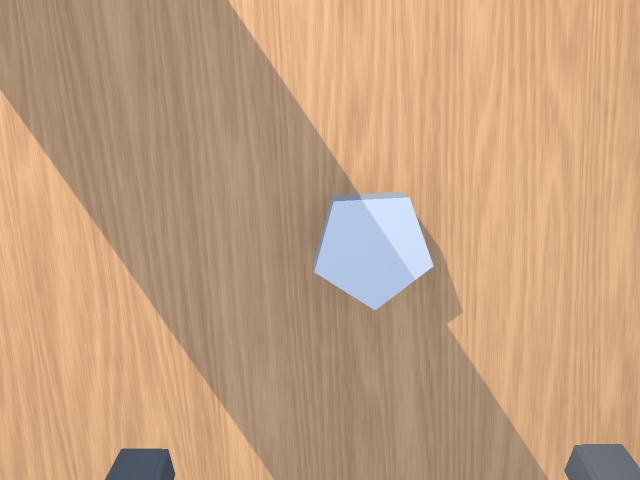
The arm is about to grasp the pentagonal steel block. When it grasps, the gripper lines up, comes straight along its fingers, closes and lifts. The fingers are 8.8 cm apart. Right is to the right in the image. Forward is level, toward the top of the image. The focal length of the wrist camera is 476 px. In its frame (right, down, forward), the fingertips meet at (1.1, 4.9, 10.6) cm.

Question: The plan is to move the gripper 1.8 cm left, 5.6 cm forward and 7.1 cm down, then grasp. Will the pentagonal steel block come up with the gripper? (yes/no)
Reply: no

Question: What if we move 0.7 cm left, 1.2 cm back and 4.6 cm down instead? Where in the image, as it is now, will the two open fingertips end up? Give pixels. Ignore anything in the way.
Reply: (198, 402) and (471, 399)

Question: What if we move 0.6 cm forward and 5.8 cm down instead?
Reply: (223, 334) and (482, 331)

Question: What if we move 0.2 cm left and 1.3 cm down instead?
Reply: (178, 427) and (532, 424)
